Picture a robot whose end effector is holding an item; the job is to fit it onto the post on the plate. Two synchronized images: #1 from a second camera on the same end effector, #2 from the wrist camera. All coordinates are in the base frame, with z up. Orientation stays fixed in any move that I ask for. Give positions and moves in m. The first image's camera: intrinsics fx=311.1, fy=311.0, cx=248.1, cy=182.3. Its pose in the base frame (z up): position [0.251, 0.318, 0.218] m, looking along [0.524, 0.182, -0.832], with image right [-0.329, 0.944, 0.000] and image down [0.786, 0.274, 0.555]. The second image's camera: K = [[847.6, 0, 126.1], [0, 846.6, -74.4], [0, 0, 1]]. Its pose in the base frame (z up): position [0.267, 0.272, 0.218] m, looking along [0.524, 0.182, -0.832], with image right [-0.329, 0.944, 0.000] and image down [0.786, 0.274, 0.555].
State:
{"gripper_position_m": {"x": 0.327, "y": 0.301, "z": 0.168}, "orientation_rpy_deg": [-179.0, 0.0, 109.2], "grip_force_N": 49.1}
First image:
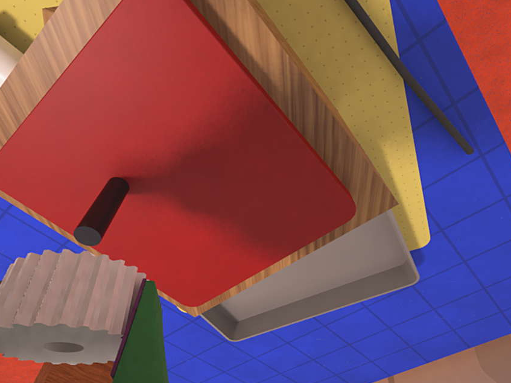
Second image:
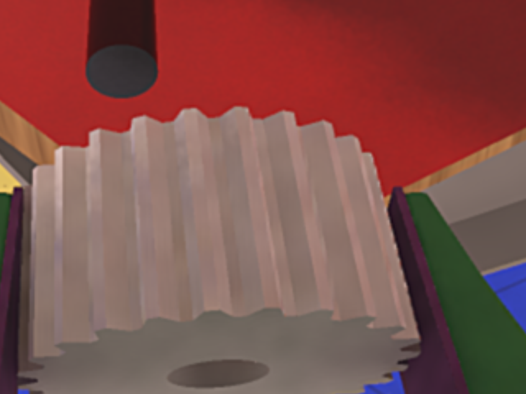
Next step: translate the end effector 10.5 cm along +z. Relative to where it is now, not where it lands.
{"x": 0.000, "y": 0.000, "z": 0.105}
